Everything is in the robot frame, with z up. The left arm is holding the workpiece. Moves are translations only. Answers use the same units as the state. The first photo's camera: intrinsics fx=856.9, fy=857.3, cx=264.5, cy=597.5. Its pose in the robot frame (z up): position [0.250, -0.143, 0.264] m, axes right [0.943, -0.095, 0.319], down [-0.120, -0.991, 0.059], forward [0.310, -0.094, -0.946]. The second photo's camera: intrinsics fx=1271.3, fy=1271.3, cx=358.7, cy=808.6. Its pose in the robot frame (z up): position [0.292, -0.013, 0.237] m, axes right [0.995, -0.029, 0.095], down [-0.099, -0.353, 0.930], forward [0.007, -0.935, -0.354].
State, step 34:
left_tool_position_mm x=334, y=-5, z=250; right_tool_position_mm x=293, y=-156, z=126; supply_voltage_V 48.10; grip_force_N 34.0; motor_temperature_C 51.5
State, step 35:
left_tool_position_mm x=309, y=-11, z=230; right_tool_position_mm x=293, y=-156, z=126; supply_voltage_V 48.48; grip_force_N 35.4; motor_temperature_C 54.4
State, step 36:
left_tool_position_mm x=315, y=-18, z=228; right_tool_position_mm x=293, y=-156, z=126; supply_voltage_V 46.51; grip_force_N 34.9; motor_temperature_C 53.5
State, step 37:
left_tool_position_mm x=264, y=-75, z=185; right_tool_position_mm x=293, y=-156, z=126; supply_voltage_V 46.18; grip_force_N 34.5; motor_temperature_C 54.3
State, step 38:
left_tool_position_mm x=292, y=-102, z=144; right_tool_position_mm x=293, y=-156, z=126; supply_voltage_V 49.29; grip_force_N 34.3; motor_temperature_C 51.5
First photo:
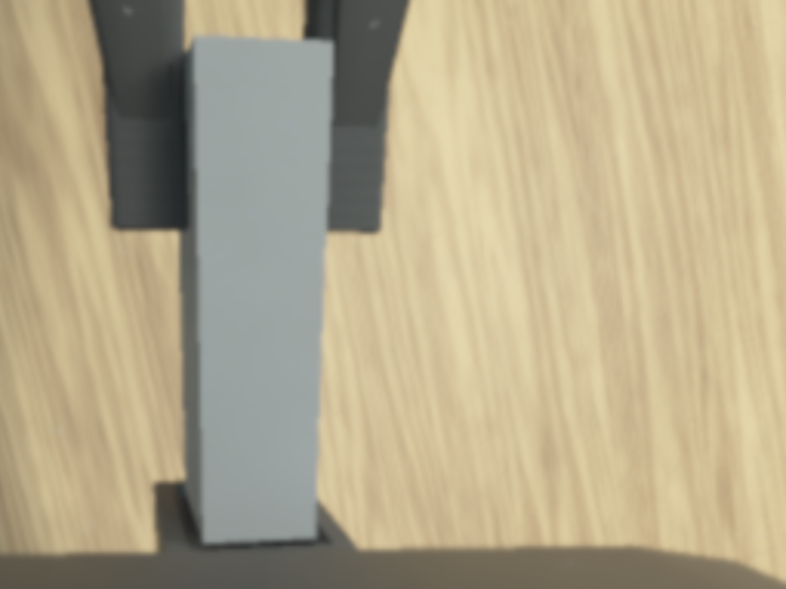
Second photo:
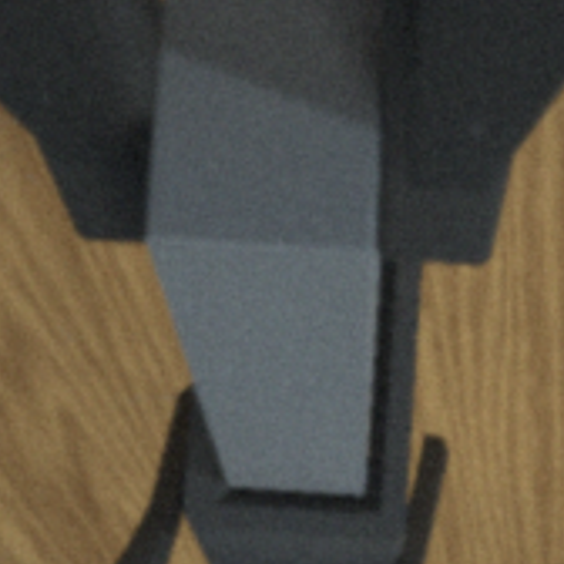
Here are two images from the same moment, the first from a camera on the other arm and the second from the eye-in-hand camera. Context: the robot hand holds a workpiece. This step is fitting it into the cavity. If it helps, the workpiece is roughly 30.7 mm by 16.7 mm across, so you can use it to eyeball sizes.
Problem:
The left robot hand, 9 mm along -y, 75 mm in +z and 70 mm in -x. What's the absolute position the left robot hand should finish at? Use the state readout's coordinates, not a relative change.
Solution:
x=222, y=-111, z=219
